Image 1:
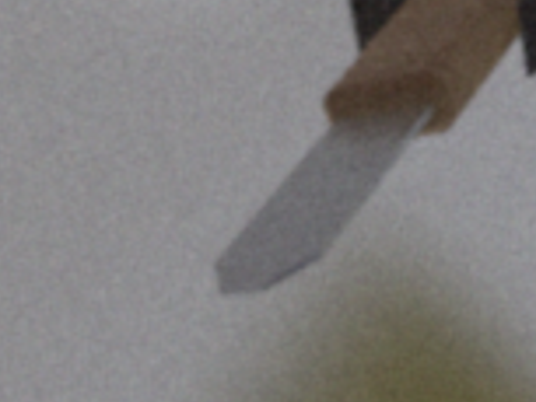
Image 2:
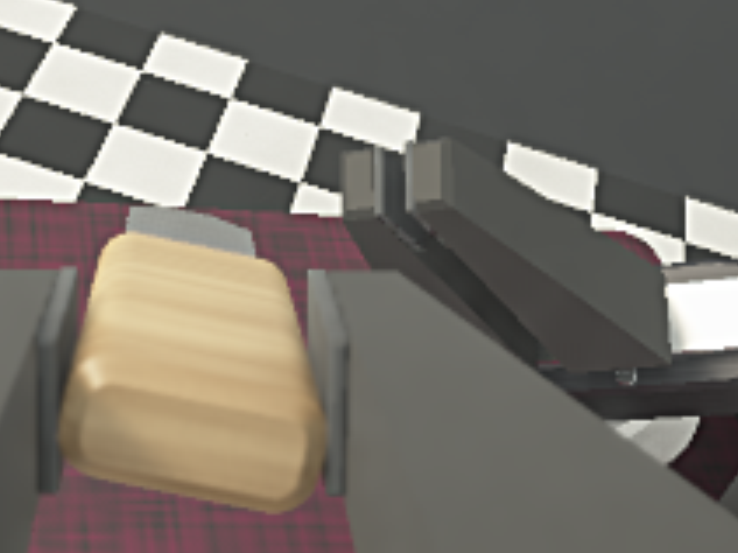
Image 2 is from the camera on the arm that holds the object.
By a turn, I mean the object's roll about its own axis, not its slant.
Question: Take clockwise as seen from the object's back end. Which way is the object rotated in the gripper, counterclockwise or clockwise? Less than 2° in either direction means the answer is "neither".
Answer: Clockwise

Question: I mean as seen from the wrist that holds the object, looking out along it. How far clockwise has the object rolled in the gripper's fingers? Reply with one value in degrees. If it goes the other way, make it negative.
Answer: +12

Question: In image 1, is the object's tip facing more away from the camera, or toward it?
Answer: Toward

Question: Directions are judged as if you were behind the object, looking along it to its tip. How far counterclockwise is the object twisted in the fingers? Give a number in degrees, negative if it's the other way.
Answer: -12
